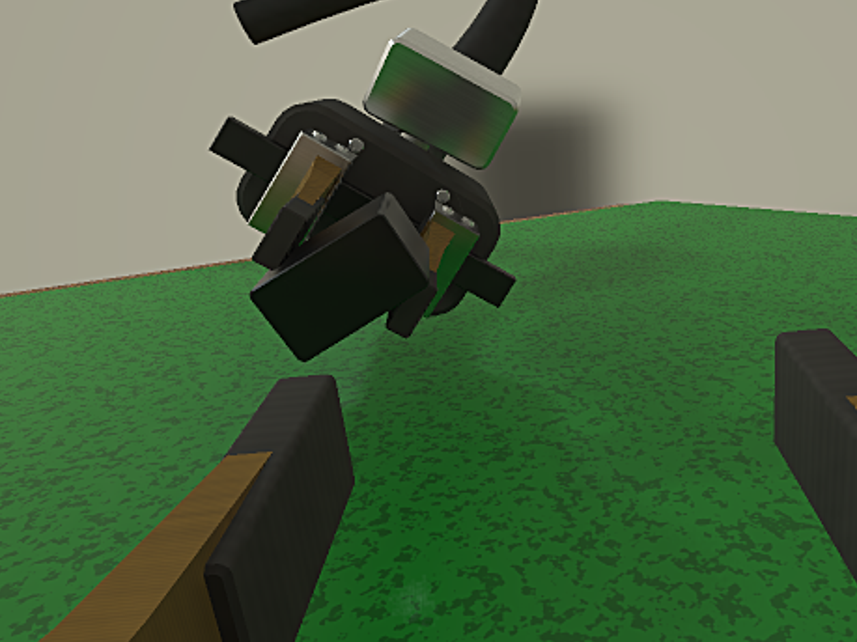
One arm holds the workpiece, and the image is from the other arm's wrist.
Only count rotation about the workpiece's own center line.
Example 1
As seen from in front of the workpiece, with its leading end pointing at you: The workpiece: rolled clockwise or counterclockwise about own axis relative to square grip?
Clockwise
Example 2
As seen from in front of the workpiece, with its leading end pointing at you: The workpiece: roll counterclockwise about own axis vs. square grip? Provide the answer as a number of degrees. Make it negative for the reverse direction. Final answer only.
-27
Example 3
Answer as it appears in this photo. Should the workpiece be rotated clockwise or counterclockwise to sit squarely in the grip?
Counterclockwise
